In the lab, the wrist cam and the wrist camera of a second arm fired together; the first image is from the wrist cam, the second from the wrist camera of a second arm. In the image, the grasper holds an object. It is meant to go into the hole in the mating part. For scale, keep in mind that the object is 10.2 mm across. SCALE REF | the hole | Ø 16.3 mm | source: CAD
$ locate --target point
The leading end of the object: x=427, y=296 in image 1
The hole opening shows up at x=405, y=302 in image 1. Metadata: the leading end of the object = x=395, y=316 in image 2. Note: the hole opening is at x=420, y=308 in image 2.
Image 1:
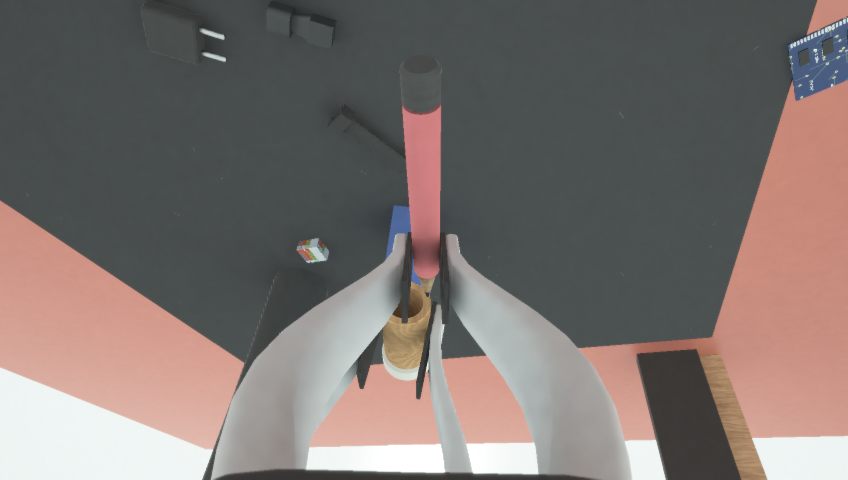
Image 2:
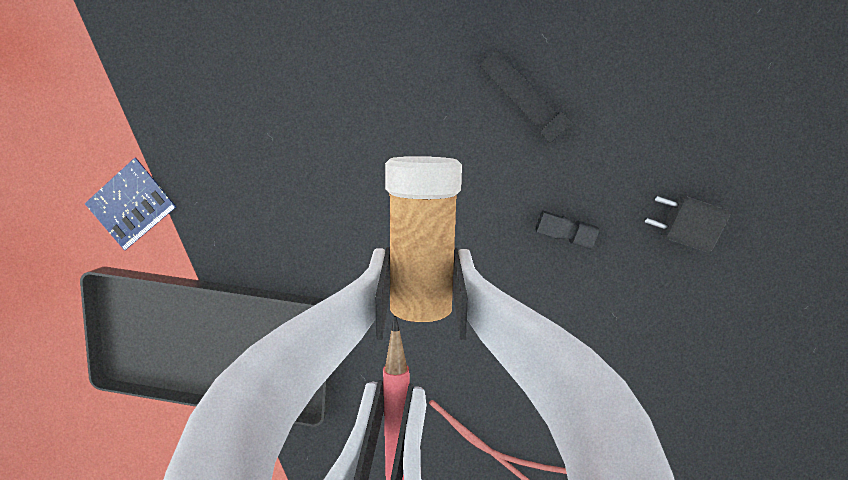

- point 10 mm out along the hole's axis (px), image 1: x=404, y=289
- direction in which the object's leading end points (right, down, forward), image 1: [0.02, 0.62, 0.79]
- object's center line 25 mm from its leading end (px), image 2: x=396, y=376
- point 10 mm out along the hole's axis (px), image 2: x=420, y=333
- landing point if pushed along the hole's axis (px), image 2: x=395, y=305
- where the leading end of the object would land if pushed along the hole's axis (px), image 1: x=427, y=301

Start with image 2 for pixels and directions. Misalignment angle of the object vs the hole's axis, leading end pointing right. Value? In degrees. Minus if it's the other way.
-1.2

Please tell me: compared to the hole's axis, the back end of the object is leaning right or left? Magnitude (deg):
1.2 deg right

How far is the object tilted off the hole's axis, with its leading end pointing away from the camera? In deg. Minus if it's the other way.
3.0

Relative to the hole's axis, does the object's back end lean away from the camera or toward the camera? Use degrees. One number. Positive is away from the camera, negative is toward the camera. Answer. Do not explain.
-3.0

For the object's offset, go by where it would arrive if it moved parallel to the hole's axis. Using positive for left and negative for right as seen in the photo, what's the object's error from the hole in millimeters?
+9.6 mm

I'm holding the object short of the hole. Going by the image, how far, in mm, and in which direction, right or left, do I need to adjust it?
9.6 mm, right

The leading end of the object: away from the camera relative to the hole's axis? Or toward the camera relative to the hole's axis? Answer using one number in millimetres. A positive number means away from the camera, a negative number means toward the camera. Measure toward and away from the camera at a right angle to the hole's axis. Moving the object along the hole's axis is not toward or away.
2.5

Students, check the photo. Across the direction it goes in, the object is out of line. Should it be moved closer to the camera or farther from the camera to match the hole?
Closer

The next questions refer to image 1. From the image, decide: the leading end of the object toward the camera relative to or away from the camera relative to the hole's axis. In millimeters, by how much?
0.2 mm away
